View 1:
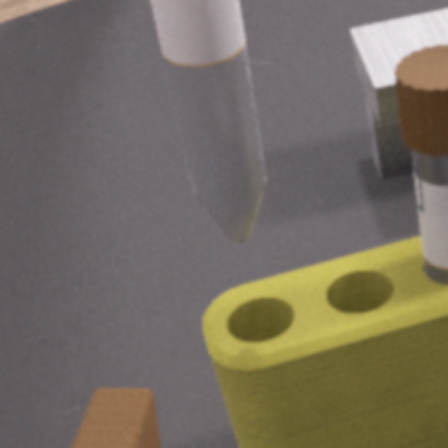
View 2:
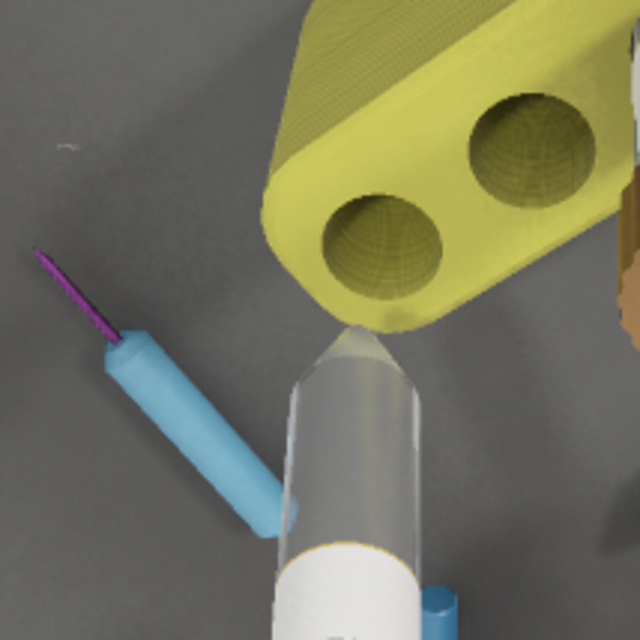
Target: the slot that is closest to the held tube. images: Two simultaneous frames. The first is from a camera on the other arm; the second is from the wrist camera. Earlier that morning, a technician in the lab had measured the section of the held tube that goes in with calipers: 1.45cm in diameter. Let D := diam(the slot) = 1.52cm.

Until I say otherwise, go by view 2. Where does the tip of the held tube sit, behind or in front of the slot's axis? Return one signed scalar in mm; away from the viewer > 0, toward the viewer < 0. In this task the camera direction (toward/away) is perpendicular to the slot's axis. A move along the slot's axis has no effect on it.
-1.4
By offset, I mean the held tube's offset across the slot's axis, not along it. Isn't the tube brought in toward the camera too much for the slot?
Yes
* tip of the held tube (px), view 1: (240, 238)
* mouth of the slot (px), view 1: (260, 319)
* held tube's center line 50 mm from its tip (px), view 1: (196, 6)
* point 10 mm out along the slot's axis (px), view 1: (251, 284)
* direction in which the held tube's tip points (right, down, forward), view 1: [0.06, 0.70, 0.72]
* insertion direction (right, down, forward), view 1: [0.12, 0.71, 0.69]
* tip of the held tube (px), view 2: (358, 337)
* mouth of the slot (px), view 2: (381, 248)
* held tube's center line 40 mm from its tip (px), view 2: (348, 576)
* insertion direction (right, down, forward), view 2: [0.07, -0.75, 0.66]
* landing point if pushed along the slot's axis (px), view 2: (373, 237)
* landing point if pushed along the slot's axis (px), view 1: (259, 314)
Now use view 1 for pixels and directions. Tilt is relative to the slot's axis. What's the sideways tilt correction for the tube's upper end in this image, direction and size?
Left, 3.1°
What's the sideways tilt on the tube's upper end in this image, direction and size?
Right, 3.1°
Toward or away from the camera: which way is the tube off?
Away from the camera
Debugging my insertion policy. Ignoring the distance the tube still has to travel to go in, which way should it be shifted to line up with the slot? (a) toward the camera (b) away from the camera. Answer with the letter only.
a
